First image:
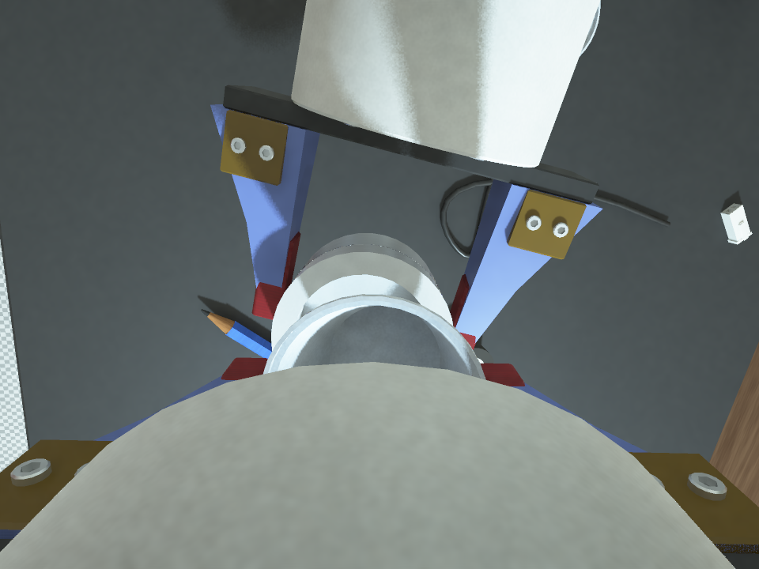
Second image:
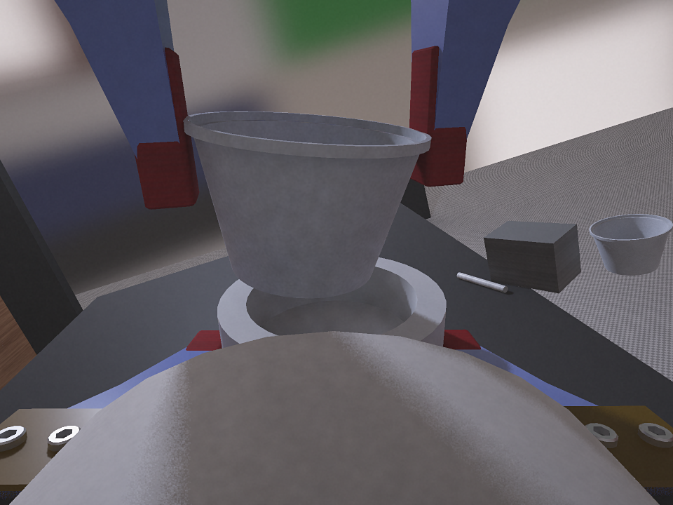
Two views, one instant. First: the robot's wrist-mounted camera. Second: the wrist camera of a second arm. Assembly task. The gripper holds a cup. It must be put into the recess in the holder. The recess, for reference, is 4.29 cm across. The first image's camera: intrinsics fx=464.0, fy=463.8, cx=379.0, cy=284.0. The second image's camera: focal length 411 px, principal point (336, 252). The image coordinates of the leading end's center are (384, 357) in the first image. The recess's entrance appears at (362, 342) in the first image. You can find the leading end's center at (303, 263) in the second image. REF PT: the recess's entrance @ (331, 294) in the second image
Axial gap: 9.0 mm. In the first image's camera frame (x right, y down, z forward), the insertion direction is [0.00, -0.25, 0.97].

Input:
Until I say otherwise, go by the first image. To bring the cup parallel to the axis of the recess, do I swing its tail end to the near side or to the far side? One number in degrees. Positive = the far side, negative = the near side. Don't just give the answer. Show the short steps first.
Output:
Leading end at (384, 357)
10 mm back along its center line: (381, 370)
If it were straight, that would be at (385, 372)
The difference has a component of 1.8 px to the near side
At about 3.42 px/mm, that's 1.8 / 3.42 = 0.5 mm
Its tail end leans asin(0.5 / 10) = 3° that way, so its leading end points to the far side
Answer: 3

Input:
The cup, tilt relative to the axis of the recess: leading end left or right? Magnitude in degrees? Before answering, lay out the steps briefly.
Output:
Leading end at (384, 357)
10 mm back along its center line: (381, 370)
If it were straight, that would be at (385, 372)
The difference has a component of 3.6 px left
At about 3.71 px/mm, that's 3.6 / 3.71 = 1.0 mm
Its tail end leans asin(1.0 / 10) = 6° that way, so its leading end points right
Answer: right, 6 deg
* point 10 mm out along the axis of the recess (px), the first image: (361, 354)
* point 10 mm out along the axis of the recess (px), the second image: (330, 258)
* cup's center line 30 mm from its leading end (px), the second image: (309, 138)
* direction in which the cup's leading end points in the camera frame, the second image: [-0.08, 0.92, 0.39]
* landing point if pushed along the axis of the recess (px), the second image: (305, 296)
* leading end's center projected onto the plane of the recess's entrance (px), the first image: (384, 346)

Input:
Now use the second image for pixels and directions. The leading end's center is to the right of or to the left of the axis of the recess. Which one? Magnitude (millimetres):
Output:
left, 6.7 mm

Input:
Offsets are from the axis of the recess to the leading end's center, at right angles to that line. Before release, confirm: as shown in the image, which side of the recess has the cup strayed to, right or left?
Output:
Left
